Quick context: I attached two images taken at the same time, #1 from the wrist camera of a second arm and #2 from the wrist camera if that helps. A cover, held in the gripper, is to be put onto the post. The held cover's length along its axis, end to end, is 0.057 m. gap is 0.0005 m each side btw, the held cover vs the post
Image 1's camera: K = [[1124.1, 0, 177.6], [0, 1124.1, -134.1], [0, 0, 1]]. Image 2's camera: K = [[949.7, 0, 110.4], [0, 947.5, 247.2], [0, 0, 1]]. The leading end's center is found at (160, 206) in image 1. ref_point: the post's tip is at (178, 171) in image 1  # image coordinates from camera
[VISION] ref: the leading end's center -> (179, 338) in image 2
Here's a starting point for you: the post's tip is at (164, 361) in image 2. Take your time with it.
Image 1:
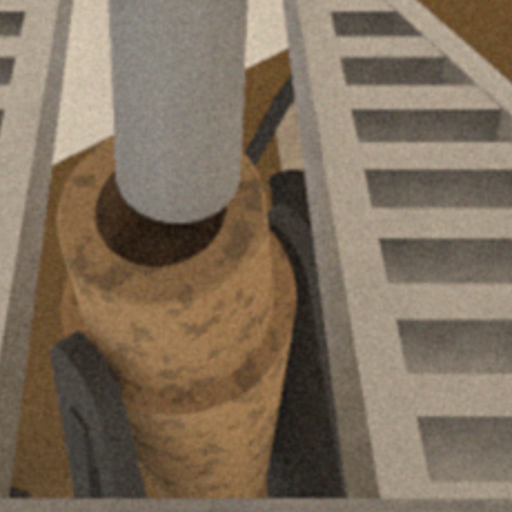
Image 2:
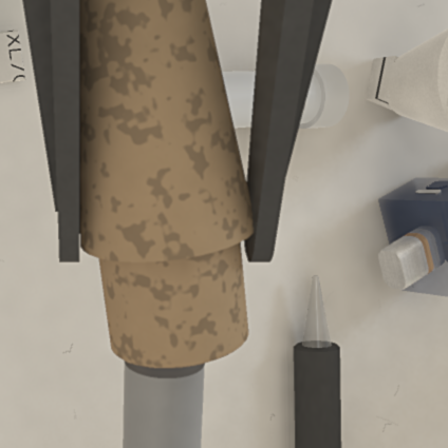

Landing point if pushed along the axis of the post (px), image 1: (160, 181)
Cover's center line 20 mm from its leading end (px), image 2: (164, 210)
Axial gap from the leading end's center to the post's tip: 3.6 mm

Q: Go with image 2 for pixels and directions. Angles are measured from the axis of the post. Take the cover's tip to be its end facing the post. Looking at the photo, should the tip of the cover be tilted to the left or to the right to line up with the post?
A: To the left.

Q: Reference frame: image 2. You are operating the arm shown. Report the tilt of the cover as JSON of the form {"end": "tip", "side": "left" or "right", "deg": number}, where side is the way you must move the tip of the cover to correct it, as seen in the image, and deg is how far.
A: {"end": "tip", "side": "left", "deg": 8}
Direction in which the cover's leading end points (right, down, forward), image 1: [-0.10, -0.77, -0.63]
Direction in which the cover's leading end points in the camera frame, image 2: [0.13, 0.95, 0.29]
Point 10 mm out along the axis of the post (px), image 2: (166, 299)
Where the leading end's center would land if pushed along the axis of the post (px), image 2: (178, 361)
